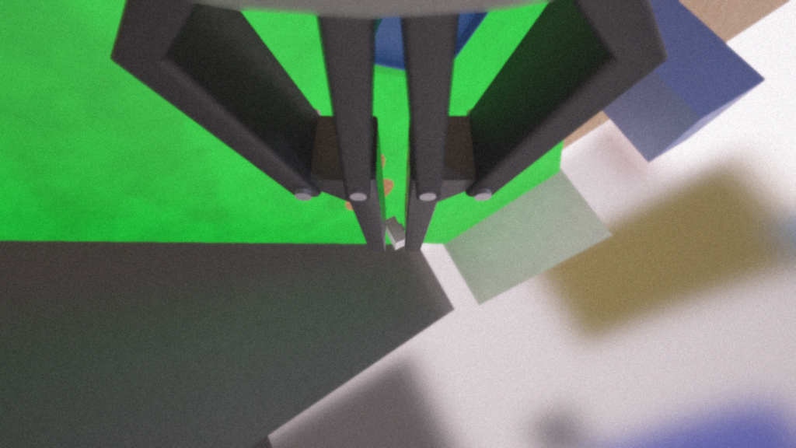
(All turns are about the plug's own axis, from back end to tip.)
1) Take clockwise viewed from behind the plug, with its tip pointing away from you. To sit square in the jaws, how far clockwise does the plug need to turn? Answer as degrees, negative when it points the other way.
28
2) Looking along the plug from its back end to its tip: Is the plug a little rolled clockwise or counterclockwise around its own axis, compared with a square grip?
counterclockwise
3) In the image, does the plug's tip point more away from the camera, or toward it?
away
